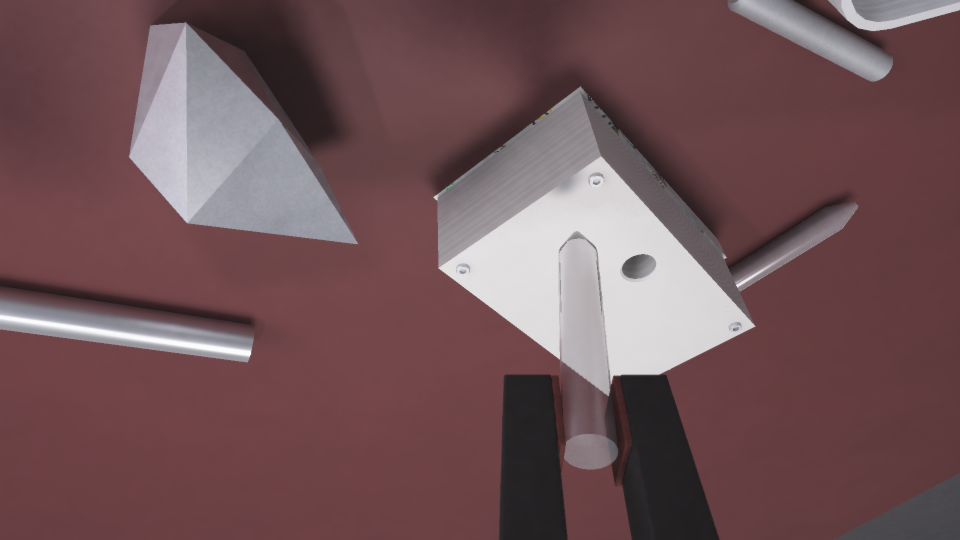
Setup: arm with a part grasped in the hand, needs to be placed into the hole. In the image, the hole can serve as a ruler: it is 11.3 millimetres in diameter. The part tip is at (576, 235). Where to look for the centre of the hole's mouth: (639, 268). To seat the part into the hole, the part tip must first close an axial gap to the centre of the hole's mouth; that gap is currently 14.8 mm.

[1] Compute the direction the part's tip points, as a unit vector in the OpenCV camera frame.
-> [0.08, -0.60, 0.80]
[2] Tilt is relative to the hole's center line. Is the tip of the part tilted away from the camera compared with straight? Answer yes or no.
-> yes
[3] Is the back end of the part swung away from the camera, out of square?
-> No
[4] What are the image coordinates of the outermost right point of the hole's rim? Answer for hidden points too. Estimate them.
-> (656, 263)
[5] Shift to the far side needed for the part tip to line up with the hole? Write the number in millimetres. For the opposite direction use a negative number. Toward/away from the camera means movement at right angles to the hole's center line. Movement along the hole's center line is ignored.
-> 35.7
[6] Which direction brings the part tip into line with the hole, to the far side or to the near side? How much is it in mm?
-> Far side, 35.7 mm
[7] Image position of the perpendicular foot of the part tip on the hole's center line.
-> (650, 301)
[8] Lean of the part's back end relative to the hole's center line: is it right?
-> No
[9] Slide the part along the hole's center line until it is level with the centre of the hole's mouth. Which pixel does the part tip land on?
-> (568, 202)
